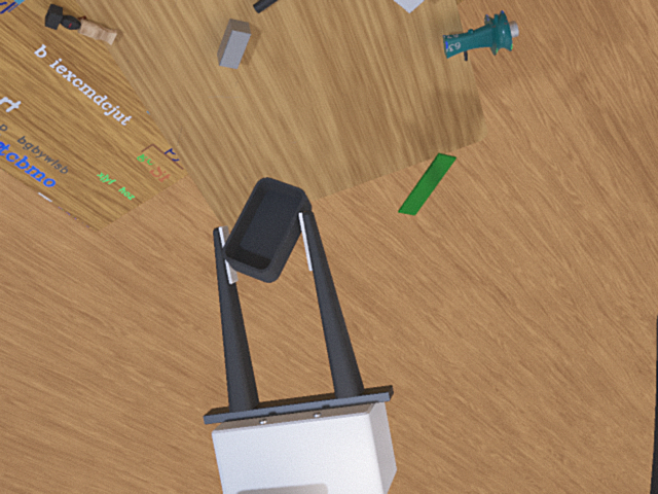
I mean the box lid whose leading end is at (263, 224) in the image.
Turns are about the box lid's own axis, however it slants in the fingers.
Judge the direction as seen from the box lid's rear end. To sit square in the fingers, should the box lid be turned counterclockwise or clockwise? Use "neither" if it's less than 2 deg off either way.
clockwise

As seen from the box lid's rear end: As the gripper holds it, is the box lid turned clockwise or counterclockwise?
counterclockwise

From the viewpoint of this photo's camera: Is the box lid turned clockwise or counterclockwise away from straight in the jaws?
clockwise
